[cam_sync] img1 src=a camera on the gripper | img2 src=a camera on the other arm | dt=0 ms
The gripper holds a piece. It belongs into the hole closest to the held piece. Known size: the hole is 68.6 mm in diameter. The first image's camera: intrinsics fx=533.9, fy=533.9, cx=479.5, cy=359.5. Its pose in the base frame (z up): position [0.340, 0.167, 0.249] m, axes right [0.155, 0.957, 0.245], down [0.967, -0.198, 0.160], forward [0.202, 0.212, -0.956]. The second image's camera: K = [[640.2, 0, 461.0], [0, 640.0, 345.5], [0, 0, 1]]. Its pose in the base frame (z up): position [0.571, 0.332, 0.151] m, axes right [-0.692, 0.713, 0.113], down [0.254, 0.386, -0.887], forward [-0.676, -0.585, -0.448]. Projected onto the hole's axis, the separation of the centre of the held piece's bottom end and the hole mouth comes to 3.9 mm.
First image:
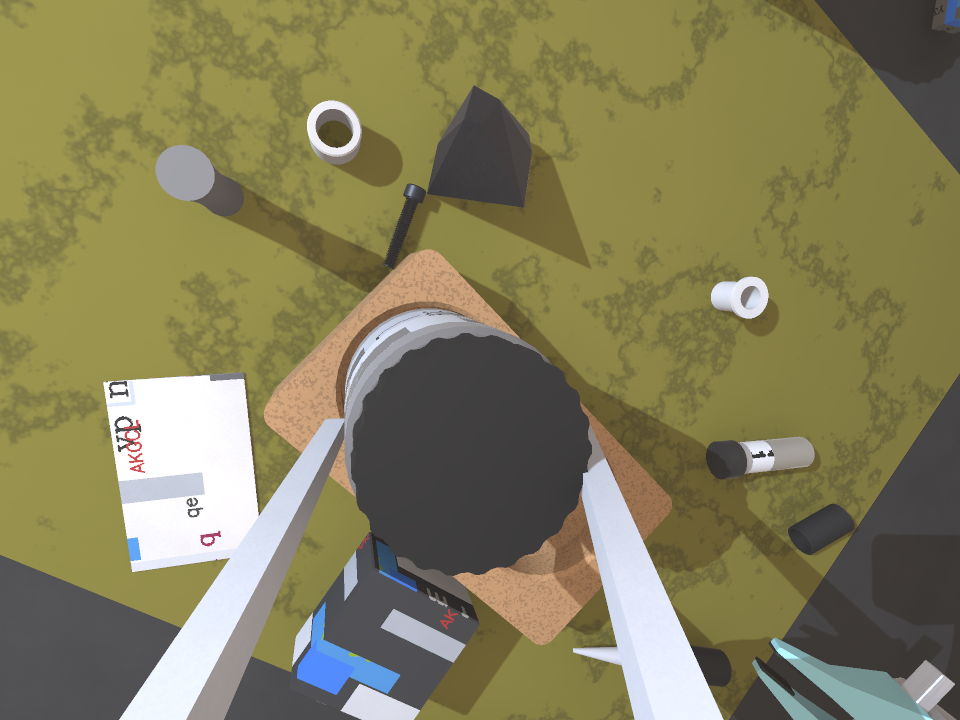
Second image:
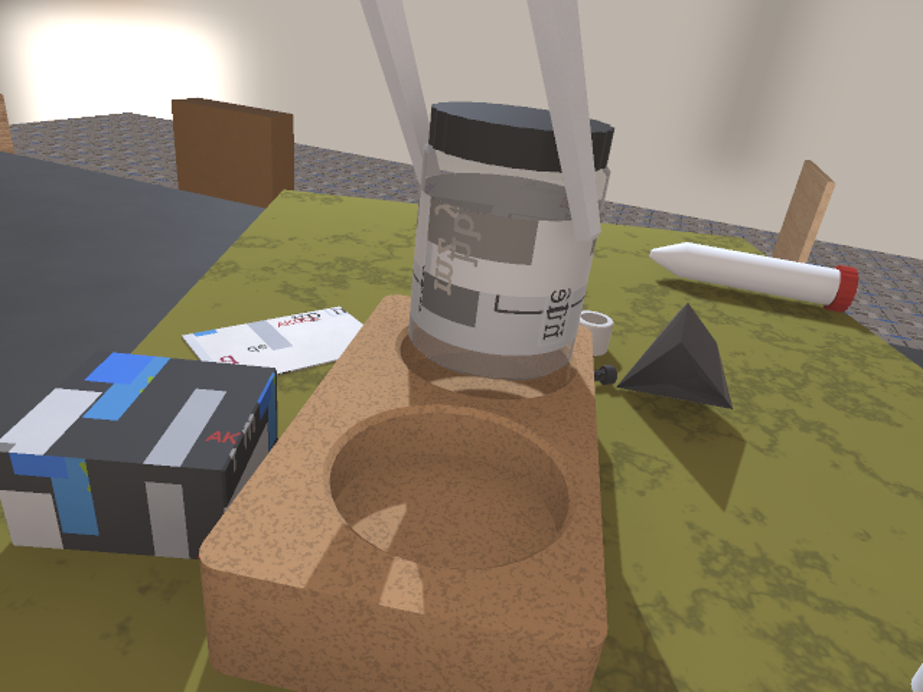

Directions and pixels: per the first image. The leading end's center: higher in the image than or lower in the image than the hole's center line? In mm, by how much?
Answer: 1.3 mm higher
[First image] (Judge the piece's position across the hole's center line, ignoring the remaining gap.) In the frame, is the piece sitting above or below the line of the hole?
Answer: Above
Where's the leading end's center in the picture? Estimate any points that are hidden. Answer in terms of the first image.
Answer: (428, 388)
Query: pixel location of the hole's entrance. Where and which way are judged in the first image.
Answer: (426, 389)
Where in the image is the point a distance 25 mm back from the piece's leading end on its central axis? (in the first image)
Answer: (438, 403)
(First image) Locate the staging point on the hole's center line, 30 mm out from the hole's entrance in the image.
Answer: (439, 407)
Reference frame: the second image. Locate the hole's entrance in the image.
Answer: (486, 350)
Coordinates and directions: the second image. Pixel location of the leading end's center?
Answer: (490, 341)
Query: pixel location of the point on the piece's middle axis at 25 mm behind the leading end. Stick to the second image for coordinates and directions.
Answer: (498, 282)
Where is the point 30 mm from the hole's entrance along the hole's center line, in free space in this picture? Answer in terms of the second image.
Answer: (496, 280)
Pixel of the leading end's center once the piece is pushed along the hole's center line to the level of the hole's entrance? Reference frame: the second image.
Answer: (488, 350)
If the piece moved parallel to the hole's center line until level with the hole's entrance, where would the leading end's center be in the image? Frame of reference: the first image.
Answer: (426, 386)
